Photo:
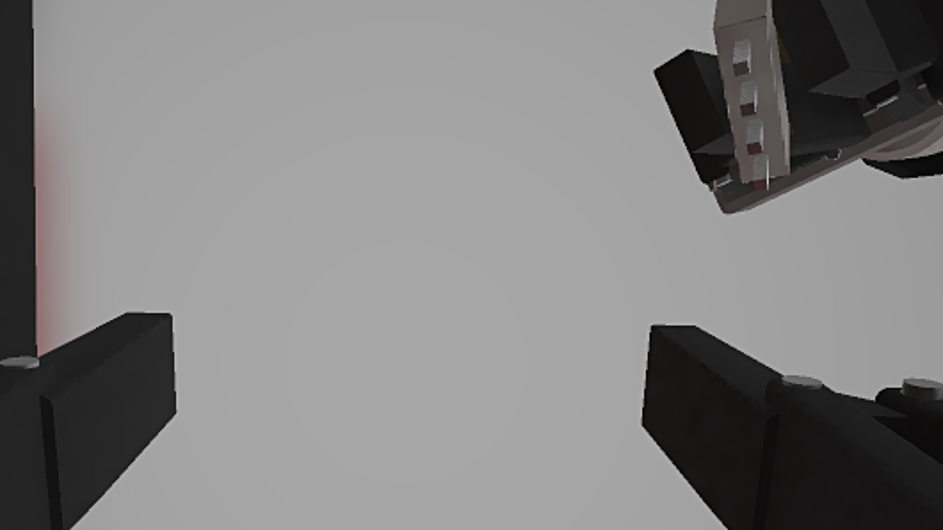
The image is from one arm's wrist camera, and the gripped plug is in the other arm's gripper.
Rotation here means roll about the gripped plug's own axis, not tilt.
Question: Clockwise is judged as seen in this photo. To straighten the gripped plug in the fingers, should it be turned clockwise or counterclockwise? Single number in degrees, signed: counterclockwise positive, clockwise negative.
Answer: 20
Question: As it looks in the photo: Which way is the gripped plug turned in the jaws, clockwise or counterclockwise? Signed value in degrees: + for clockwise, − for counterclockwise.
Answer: 20
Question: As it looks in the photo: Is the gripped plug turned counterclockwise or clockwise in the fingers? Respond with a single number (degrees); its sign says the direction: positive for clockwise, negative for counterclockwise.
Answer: 20
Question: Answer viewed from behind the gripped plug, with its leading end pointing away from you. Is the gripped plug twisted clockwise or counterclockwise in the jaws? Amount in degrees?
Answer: counterclockwise, 20°
